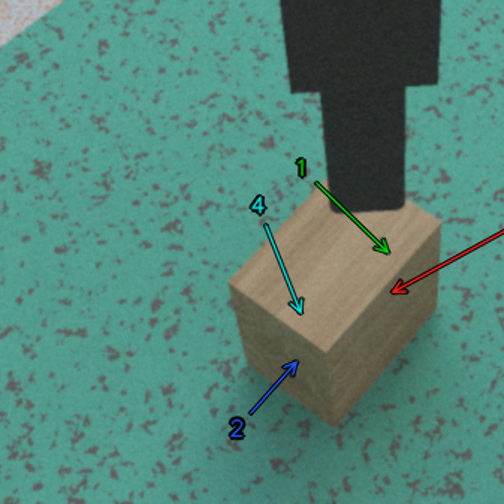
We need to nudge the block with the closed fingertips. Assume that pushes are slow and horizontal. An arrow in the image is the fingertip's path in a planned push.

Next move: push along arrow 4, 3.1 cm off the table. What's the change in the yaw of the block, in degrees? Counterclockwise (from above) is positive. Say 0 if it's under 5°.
35
